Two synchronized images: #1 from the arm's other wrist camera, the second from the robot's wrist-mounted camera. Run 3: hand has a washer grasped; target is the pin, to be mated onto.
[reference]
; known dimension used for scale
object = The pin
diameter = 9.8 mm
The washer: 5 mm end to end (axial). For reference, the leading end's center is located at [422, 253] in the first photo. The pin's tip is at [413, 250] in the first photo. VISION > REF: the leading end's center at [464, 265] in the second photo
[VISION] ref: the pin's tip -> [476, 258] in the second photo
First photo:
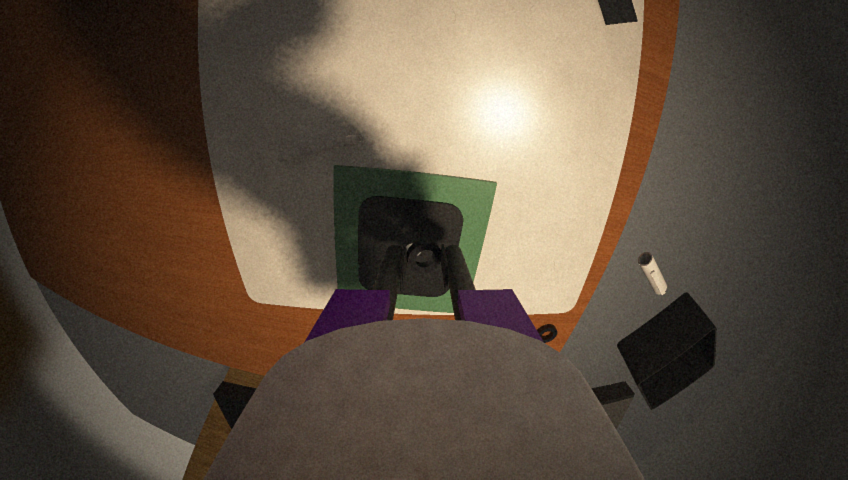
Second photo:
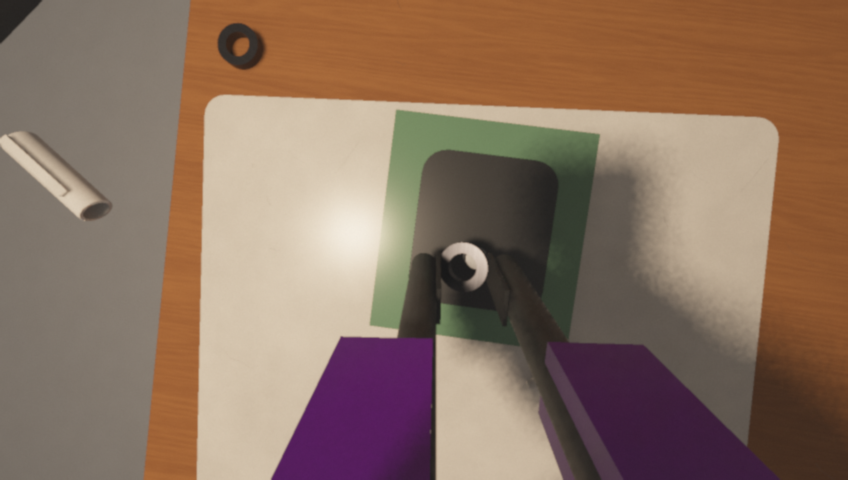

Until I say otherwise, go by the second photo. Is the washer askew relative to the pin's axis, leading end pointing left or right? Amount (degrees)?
16° right
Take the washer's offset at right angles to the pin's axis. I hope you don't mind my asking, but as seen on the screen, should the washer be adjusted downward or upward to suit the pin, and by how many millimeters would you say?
Upward, 2.4 mm
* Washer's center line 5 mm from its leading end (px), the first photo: [425, 258]
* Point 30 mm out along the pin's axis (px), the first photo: [411, 280]
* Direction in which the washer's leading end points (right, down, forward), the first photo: [-0.27, -0.48, 0.83]
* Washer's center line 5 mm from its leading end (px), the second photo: [462, 267]
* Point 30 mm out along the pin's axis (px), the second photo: [487, 266]
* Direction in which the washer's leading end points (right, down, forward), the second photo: [0.30, -0.05, 0.95]
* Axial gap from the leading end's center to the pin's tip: 8.0 mm
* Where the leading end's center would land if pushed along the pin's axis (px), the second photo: [463, 263]
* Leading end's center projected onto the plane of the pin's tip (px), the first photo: [422, 246]
